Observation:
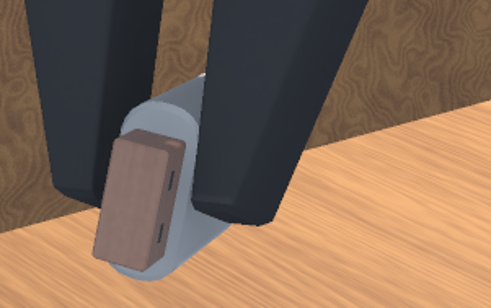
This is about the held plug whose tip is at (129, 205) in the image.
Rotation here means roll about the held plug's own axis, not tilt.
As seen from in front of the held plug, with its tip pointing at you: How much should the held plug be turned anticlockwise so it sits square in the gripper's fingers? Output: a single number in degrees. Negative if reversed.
11
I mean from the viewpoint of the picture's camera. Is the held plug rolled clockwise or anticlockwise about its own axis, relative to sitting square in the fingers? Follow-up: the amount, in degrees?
clockwise, 11°
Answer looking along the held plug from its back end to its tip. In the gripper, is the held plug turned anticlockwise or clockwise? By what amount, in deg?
anticlockwise, 11°
